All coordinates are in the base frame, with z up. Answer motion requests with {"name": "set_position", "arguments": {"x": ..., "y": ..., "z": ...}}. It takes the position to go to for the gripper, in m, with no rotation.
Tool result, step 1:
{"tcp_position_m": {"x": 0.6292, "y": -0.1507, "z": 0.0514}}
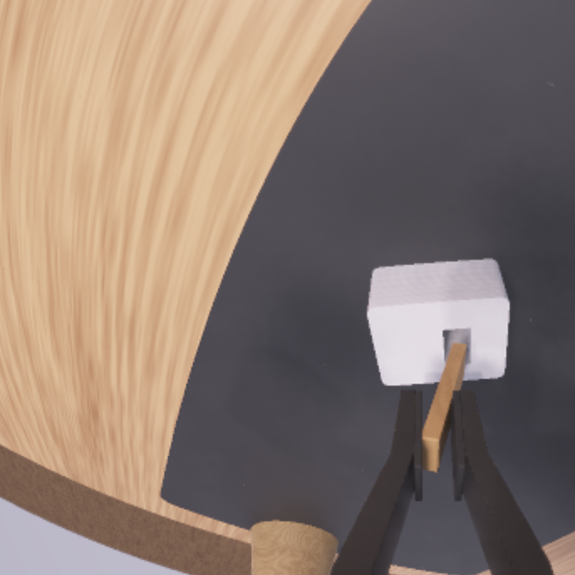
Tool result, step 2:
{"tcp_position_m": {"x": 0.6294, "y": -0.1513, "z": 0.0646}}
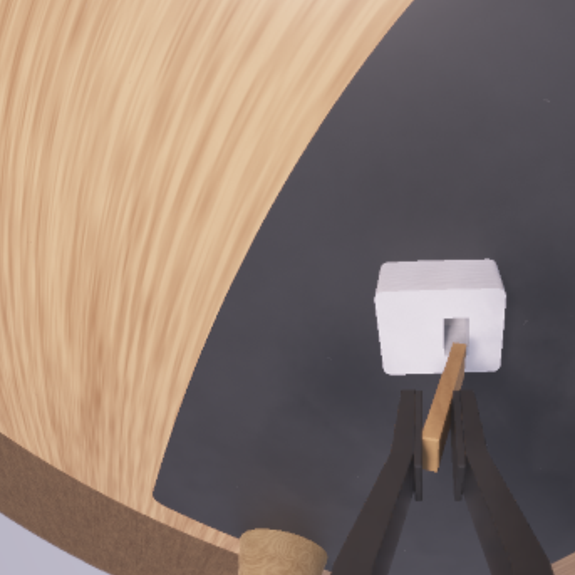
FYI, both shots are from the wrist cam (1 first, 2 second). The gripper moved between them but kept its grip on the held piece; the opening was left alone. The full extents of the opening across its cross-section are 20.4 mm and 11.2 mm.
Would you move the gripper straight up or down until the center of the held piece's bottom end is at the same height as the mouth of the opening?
{"name": "set_position", "arguments": {"x": 0.6294, "y": -0.1513, "z": 0.0440}}
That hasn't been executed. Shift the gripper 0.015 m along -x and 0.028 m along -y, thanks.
{"name": "set_position", "arguments": {"x": 0.6144, "y": -0.1793, "z": 0.0646}}
